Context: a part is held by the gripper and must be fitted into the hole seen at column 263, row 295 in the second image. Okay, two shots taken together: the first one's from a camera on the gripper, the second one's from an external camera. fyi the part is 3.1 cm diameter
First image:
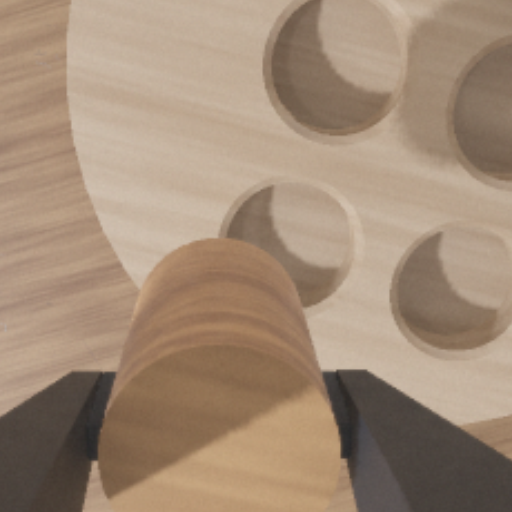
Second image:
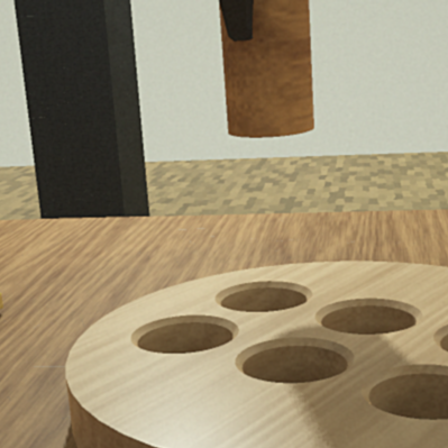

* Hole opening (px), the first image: [290, 249]
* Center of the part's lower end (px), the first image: [218, 320]
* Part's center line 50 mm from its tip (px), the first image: [219, 423]
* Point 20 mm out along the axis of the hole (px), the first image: [295, 269]
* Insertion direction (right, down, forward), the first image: [0.01, -0.35, 0.94]
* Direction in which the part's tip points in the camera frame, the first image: [-0.01, -0.35, 0.94]
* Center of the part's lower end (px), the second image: [271, 130]
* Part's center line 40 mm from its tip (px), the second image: [264, 14]
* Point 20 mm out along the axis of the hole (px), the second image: [260, 242]
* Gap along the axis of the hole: 57 mm
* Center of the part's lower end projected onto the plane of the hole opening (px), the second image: [278, 282]
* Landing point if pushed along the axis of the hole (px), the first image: [223, 251]
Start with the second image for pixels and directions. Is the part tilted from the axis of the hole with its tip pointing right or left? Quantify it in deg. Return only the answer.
0°
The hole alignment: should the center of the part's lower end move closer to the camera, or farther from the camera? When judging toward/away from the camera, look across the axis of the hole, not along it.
Closer
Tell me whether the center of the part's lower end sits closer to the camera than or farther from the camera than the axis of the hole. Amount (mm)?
Farther, 15 mm
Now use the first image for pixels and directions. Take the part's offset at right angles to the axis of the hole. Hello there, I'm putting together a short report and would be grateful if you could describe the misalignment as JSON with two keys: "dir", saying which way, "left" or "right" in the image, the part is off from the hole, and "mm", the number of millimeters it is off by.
{"dir": "left", "mm": 16}
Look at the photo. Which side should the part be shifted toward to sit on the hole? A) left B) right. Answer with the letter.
B
